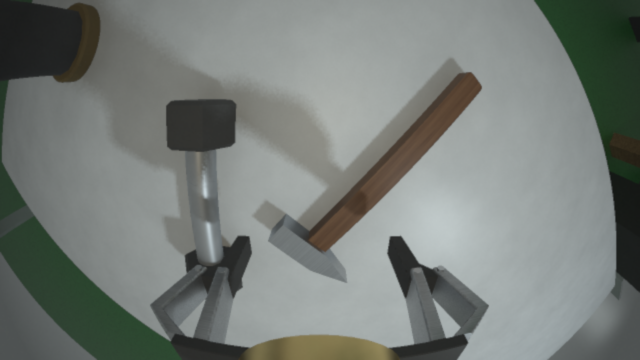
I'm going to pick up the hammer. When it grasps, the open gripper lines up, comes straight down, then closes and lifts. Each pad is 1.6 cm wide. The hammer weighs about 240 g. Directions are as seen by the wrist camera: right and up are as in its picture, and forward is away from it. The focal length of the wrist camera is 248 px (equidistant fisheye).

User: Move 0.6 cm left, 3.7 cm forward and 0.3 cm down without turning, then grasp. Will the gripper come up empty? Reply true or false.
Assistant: false

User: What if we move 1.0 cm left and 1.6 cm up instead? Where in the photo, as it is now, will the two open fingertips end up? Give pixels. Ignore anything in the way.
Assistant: (236, 222) and (374, 224)

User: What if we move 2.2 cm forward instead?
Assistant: (258, 238) and (381, 238)
